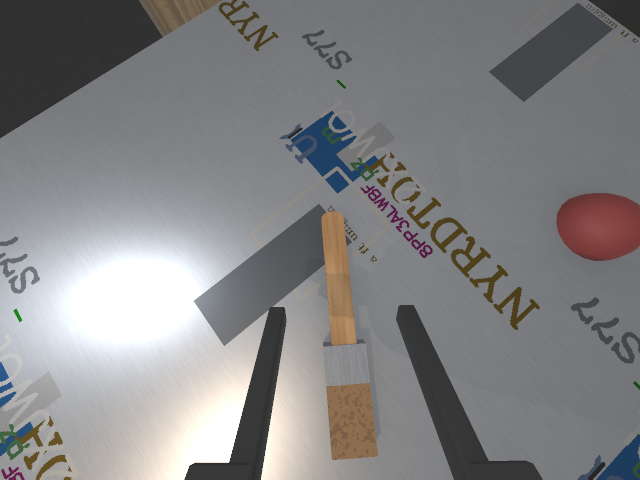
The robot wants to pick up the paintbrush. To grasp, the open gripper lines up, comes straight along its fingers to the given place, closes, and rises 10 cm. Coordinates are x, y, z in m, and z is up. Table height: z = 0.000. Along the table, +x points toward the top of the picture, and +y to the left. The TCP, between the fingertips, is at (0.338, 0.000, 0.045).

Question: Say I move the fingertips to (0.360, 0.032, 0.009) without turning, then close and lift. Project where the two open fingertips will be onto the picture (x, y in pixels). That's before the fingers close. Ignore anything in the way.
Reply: (253, 278) and (339, 277)

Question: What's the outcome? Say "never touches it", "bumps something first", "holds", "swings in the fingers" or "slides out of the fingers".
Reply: bumps something first
